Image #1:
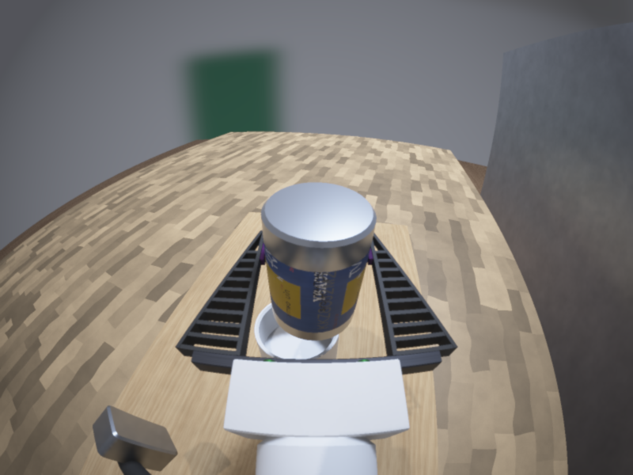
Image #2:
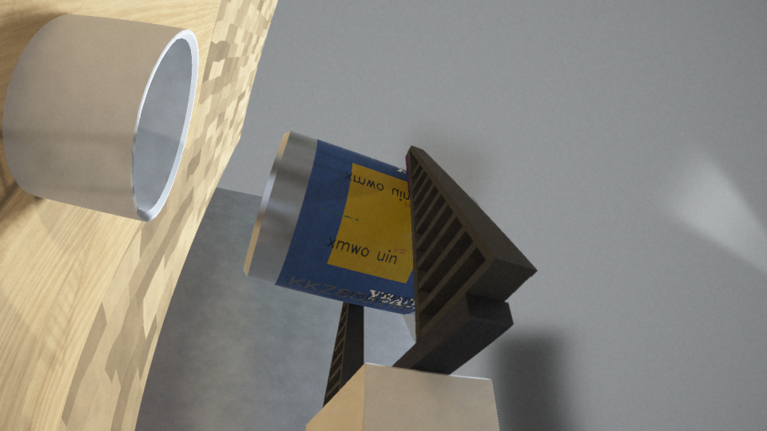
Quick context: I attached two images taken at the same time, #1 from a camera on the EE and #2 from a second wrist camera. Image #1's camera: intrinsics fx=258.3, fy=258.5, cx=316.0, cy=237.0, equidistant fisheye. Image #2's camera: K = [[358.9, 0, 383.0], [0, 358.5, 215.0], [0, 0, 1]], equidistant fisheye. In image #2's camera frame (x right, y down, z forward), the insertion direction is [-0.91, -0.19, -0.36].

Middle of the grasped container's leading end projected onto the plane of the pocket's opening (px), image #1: (313, 340)
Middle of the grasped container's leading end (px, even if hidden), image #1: (313, 306)
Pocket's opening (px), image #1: (296, 325)
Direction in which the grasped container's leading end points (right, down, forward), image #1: [-0.04, 0.78, 0.62]
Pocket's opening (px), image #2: (169, 126)
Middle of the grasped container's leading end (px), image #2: (262, 201)
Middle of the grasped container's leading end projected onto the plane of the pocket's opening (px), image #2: (155, 180)
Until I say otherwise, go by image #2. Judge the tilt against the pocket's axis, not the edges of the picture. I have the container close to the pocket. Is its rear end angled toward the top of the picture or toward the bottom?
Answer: Bottom
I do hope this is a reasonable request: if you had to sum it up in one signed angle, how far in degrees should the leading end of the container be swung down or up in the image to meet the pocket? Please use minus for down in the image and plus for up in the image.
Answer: -5°
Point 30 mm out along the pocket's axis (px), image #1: (294, 302)
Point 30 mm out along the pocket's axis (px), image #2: (242, 141)
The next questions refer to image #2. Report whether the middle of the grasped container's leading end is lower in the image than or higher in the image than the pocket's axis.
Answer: Lower
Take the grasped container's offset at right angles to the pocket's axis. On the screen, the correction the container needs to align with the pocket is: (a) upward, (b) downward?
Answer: (a) upward
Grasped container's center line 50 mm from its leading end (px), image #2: (383, 237)
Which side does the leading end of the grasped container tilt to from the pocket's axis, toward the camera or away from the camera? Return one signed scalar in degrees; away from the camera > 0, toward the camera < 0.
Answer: 3
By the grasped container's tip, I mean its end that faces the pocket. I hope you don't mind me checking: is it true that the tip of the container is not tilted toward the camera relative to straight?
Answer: Yes
